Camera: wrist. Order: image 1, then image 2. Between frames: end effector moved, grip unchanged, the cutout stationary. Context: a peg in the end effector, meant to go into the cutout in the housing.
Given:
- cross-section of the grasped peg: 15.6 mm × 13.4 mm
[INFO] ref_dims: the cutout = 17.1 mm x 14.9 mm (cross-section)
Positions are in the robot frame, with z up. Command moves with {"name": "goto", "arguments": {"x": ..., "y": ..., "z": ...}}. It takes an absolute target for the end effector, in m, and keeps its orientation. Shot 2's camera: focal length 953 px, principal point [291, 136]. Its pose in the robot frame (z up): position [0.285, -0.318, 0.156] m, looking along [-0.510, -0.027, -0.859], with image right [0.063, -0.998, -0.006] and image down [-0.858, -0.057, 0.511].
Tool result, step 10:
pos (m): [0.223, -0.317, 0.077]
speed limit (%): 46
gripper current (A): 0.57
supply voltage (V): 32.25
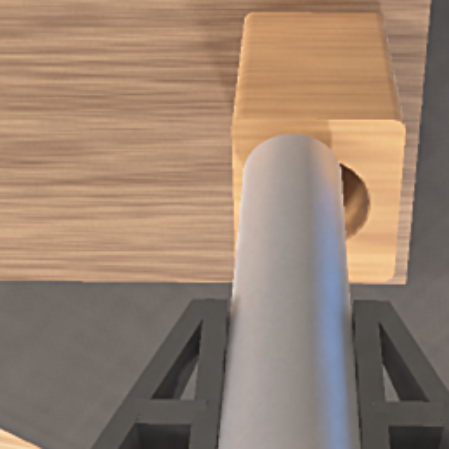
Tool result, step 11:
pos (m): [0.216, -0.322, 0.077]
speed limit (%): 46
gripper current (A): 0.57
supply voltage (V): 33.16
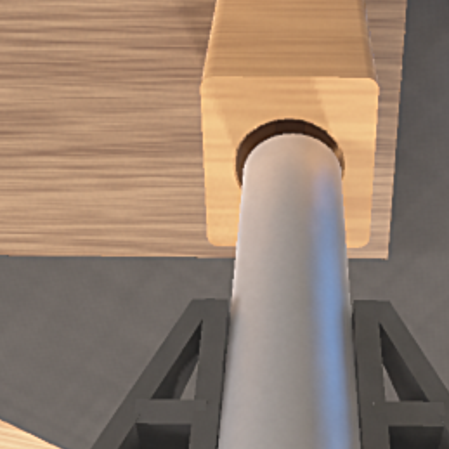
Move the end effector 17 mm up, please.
{"name": "goto", "arguments": {"x": 0.216, "y": -0.322, "z": 0.094}}
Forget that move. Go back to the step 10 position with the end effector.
{"name": "goto", "arguments": {"x": 0.223, "y": -0.317, "z": 0.077}}
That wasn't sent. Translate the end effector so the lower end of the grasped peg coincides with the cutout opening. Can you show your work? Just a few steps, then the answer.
Now at [0.216, -0.322, 0.077]
Move by [0.000, 0.000, -0.002]
x: 0.216 + 0.000 = 0.216
y: -0.322 + 0.000 = -0.322
z: 0.077 - 0.002 = 0.075
So: {"name": "goto", "arguments": {"x": 0.216, "y": -0.322, "z": 0.075}}
